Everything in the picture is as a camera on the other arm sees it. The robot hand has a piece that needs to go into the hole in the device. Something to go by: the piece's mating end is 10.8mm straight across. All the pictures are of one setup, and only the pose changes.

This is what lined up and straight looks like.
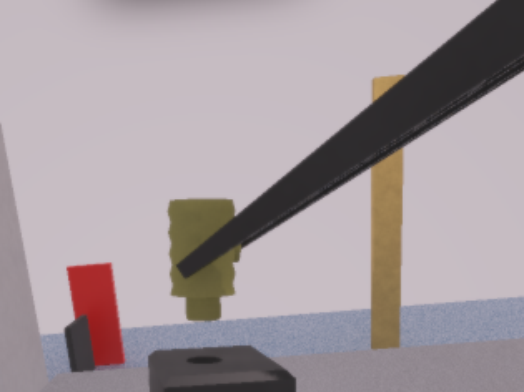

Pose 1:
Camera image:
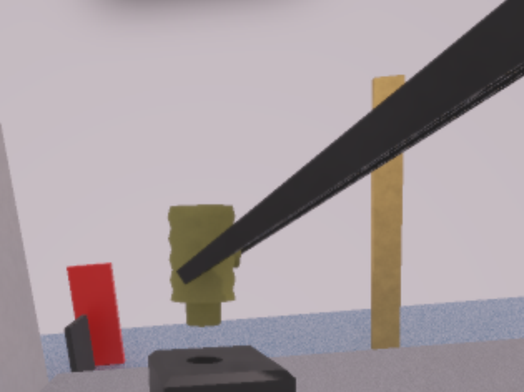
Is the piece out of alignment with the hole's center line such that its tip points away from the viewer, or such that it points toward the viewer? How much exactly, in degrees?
0.0°

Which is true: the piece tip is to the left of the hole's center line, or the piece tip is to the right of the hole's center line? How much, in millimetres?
0.0 mm
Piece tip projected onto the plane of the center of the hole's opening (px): (204, 359)

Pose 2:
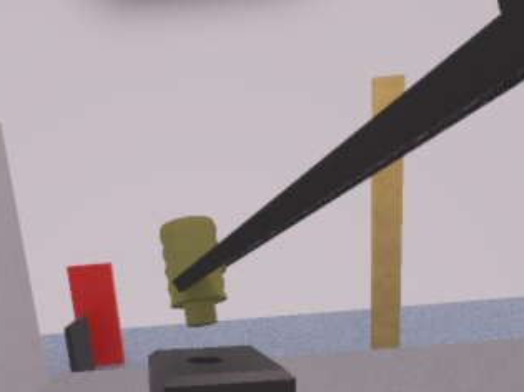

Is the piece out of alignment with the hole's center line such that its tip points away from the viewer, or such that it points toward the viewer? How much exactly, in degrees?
15.9° toward

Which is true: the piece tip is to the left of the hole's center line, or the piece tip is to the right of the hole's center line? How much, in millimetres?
0.4 mm left
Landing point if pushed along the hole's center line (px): (202, 347)

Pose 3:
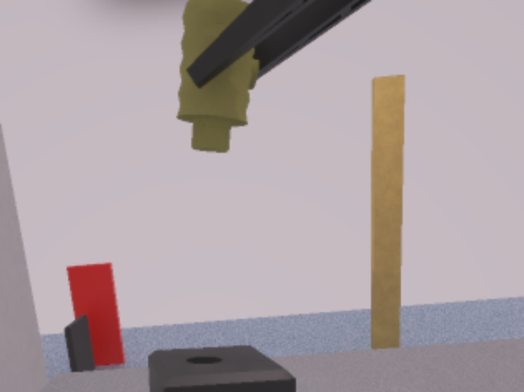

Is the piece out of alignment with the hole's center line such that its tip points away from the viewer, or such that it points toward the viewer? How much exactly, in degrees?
2.2° away

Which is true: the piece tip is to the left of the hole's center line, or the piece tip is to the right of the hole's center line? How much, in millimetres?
2.8 mm right
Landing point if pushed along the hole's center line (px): (213, 360)

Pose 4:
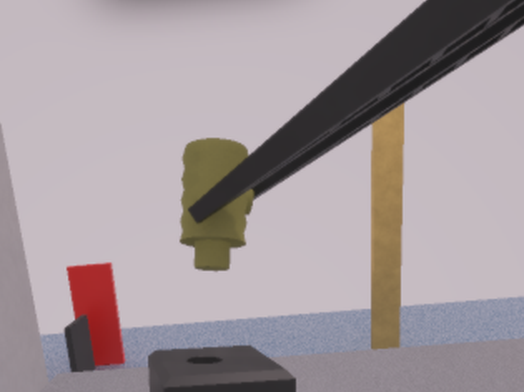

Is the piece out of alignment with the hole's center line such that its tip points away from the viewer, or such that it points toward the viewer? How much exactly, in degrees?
11.3° toward

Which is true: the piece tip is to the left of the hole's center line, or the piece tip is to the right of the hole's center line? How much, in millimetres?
2.8 mm right
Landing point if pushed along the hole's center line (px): (213, 360)

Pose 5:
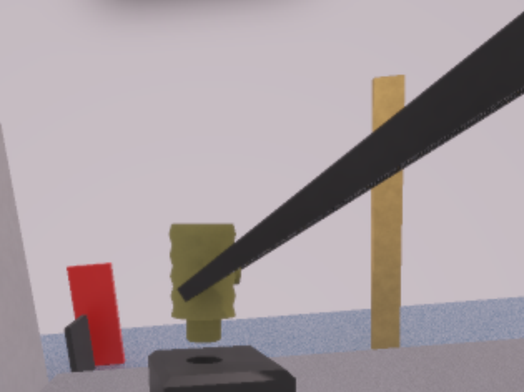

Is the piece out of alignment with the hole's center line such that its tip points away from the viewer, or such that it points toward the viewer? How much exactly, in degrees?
0.1° away

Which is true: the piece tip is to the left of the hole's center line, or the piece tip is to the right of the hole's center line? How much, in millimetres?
0.0 mm
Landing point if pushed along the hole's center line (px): (204, 359)

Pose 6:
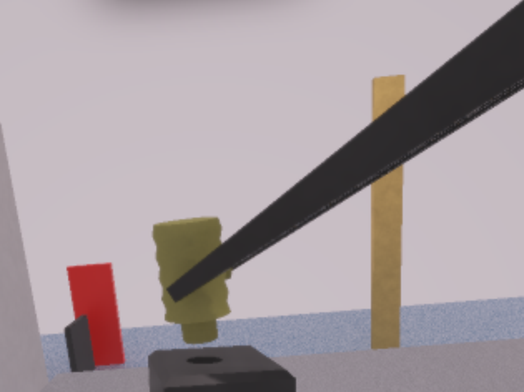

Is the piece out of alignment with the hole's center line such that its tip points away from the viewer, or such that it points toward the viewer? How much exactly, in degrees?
4.9° away

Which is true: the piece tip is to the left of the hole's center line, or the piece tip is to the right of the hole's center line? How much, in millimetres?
0.9 mm left
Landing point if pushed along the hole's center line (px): (201, 363)
